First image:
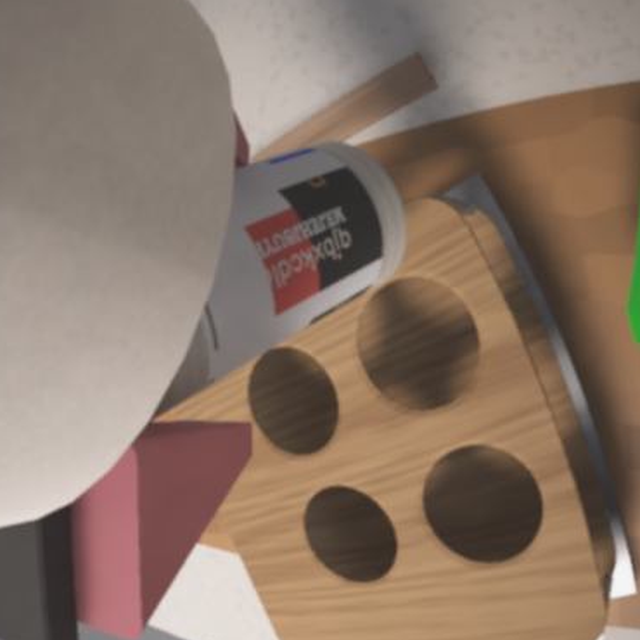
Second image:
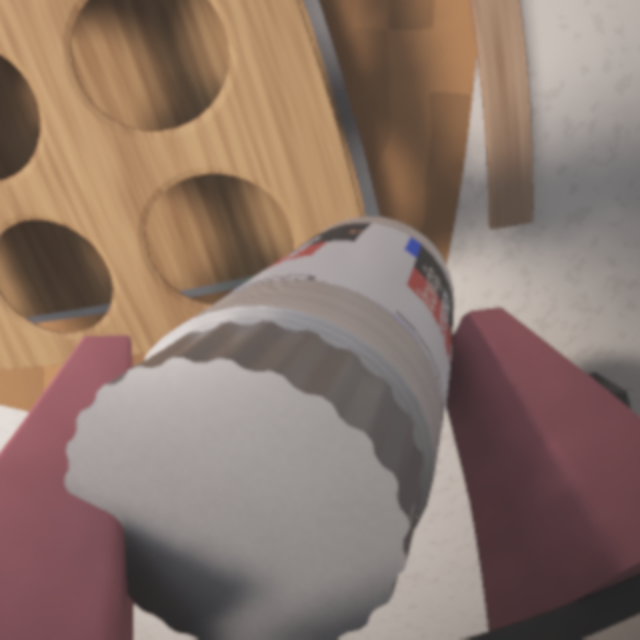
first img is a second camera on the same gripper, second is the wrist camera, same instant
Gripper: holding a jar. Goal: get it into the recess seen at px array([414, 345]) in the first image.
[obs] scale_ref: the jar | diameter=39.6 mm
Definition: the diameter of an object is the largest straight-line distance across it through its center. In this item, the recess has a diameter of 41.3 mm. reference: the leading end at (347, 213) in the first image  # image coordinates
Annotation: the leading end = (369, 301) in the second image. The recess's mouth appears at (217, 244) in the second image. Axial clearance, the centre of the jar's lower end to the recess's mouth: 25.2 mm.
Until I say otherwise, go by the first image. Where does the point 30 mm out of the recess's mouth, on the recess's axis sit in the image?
(370, 365)
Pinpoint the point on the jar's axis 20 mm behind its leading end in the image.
(293, 237)
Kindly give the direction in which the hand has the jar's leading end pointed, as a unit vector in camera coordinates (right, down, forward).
[0.78, -0.48, 0.39]
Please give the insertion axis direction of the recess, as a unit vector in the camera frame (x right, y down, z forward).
[0.69, -0.25, 0.68]
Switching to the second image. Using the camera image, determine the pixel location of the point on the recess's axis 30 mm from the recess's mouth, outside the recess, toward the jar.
(197, 306)
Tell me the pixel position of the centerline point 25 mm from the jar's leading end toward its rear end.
(349, 336)
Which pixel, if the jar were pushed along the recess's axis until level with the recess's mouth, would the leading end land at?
(363, 248)
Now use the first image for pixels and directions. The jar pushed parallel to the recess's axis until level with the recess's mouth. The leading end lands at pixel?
(388, 216)
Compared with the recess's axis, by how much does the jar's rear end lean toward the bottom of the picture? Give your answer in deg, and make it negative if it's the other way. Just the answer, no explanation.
14.3
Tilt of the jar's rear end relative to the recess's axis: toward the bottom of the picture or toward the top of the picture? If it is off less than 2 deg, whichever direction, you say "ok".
Down
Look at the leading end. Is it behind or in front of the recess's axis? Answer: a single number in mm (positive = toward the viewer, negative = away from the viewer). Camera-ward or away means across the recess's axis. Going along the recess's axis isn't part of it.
-0.6
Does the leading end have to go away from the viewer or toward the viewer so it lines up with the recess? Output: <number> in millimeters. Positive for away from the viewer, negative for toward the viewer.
-0.6
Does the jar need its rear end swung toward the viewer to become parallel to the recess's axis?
Yes
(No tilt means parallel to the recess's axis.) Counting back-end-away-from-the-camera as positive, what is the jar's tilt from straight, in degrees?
16.8 degrees
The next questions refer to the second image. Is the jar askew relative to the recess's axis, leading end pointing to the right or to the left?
Right
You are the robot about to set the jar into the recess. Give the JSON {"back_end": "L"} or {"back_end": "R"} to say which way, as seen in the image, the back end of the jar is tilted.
{"back_end": "L"}
